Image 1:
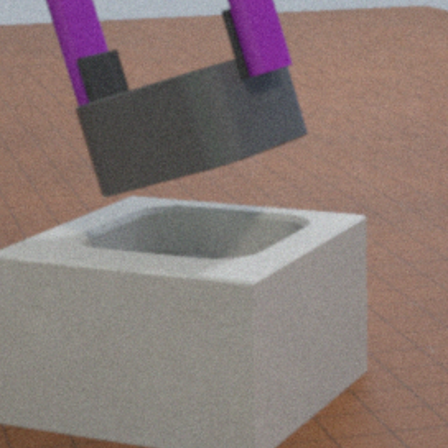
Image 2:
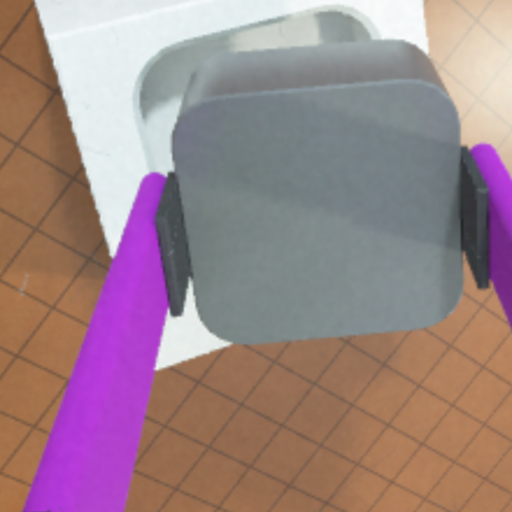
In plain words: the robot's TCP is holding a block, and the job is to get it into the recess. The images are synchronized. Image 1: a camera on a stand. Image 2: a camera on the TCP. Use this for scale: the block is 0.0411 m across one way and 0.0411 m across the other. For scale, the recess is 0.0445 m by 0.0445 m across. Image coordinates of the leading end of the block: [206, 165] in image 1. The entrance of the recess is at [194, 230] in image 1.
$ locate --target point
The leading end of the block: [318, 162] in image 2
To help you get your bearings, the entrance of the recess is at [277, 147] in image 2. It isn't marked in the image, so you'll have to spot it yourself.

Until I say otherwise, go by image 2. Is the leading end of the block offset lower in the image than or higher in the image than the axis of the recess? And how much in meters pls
0.0021 m higher
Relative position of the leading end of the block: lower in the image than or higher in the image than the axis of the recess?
Higher
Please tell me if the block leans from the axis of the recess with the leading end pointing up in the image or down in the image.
Up
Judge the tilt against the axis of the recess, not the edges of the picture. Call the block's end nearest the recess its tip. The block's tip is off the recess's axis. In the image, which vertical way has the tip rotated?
Up
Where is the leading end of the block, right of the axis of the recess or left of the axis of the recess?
Right
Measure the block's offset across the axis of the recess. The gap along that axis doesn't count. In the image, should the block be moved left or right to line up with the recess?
Left
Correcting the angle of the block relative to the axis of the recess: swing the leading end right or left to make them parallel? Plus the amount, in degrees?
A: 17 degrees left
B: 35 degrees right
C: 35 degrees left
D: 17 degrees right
A
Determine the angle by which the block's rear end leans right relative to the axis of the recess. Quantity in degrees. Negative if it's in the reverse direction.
-17
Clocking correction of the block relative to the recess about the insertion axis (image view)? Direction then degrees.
CCW 5 deg
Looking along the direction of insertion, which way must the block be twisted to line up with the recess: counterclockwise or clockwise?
counterclockwise
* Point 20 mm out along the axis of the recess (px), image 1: [192, 148]
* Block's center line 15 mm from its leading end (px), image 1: [188, 105]
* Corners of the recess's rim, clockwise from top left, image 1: [65, 243], [156, 204], [316, 217], [239, 260]
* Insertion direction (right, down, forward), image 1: [0.02, 0.98, 0.21]
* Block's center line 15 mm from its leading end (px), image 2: [321, 200]
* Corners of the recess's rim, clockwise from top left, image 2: [128, 62], [370, 1], [402, 218], [187, 287]
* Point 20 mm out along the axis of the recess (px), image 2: [312, 184]
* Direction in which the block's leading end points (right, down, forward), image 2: [-0.04, -0.39, 0.92]
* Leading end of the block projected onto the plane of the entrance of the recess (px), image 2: [290, 135]
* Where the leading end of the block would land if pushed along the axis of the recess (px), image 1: [208, 229]
